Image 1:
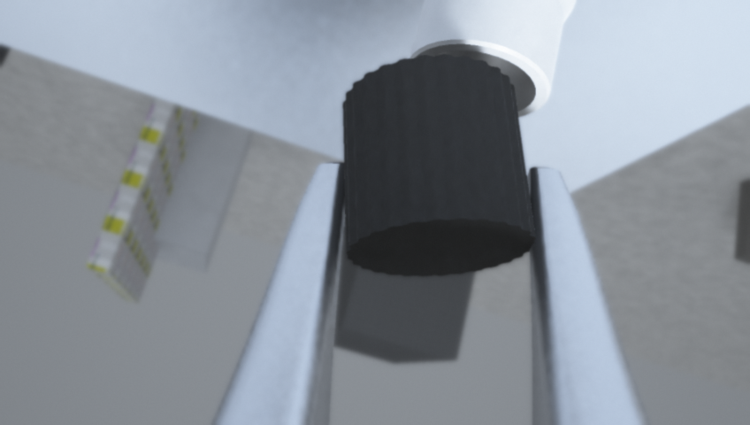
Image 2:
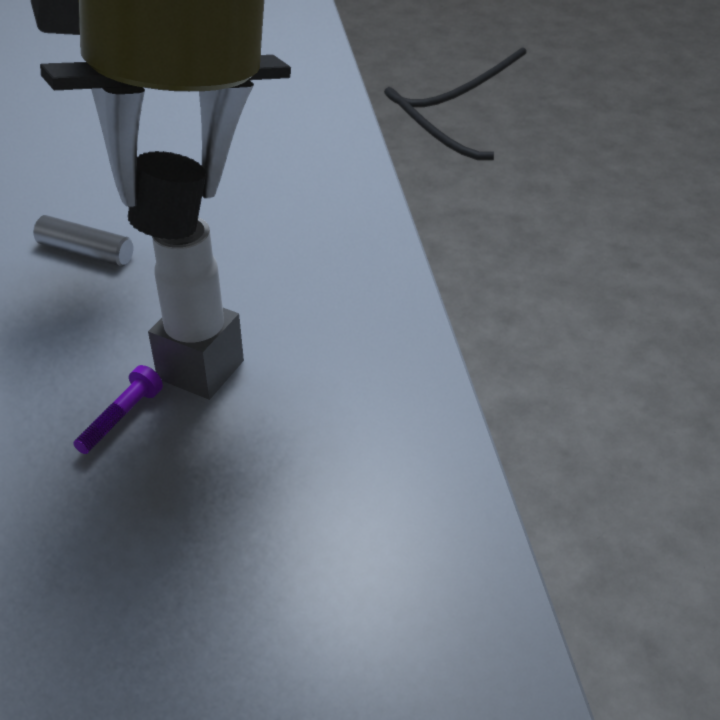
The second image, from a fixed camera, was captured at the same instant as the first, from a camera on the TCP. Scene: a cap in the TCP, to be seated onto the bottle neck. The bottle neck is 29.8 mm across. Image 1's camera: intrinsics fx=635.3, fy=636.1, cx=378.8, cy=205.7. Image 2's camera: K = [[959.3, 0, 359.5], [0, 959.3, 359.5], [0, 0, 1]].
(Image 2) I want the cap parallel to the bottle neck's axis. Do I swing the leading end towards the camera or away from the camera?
Away

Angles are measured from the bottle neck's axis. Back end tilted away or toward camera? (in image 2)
away

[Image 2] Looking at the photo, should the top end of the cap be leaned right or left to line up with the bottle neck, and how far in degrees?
Left, 15.7°

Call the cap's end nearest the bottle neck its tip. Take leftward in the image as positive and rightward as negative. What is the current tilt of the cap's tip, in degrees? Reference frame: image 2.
15.7°

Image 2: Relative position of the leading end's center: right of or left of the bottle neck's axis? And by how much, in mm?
Left, 9 mm

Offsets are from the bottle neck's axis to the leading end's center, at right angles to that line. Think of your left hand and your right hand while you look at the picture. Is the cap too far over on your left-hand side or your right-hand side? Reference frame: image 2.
It's too far over on the left-hand side.

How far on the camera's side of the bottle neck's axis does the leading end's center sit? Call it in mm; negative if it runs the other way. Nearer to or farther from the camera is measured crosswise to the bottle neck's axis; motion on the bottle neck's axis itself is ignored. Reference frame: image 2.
+1

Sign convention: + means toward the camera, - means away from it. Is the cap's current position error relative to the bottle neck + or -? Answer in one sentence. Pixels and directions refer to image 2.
The error is +.

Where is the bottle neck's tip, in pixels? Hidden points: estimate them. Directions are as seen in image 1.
(476, 85)

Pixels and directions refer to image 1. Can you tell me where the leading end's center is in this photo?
(428, 104)

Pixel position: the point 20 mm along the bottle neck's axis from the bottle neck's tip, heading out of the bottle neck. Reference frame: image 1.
(455, 173)

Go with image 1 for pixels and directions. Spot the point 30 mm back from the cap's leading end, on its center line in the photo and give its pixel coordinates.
(439, 246)

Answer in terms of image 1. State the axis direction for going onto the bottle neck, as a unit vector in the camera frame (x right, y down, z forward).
[0.25, -0.92, 0.31]

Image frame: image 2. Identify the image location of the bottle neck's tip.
(180, 230)

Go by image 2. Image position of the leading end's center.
(162, 222)

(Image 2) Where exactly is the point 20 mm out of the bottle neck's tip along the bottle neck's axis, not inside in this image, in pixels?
(175, 198)

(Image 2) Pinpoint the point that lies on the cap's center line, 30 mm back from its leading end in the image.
(170, 168)

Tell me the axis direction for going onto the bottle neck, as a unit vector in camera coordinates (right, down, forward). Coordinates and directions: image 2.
[-0.01, 0.72, 0.69]

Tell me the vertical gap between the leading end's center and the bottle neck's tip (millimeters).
7 mm

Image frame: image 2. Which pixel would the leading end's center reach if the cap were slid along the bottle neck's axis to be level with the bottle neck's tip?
(164, 233)

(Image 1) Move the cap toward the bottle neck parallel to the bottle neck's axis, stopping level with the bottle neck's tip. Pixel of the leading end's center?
(435, 74)

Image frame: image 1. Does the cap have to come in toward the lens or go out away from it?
out

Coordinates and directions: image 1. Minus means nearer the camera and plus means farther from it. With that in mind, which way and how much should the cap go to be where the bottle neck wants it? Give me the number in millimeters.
+1 mm
